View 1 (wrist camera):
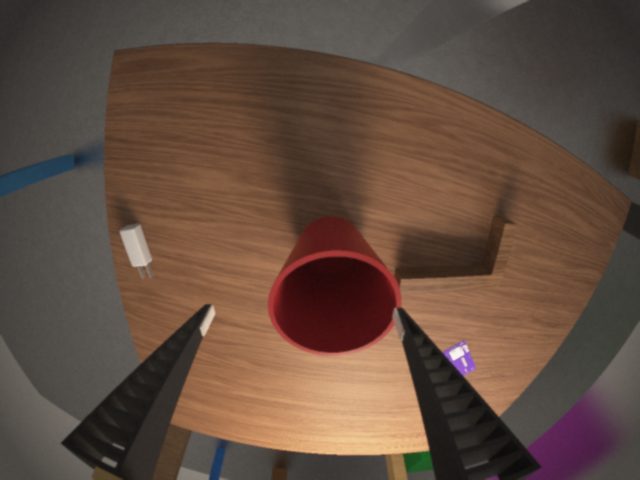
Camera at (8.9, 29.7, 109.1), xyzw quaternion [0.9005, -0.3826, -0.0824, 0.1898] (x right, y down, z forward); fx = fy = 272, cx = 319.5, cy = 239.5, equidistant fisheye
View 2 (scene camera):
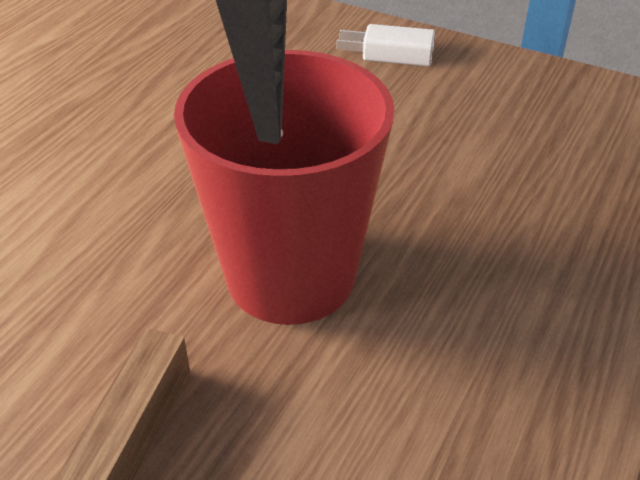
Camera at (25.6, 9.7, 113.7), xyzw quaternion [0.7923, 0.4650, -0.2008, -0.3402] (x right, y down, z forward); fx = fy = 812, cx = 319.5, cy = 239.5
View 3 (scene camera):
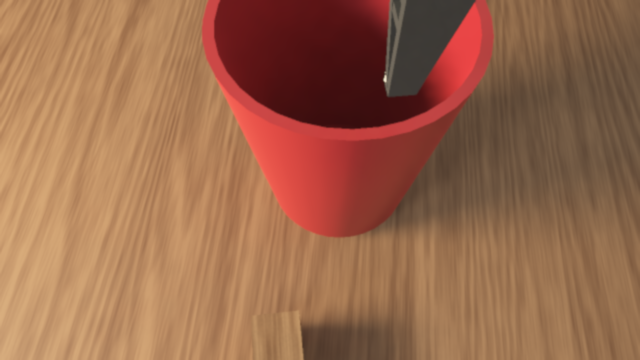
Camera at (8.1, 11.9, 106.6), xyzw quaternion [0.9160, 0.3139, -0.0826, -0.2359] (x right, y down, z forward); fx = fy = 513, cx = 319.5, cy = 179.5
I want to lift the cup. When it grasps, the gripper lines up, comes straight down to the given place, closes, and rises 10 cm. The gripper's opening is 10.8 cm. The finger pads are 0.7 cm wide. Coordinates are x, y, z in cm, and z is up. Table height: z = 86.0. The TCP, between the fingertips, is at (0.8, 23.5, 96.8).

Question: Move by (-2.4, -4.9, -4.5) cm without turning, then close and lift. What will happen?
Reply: It slips out as the fingers close.
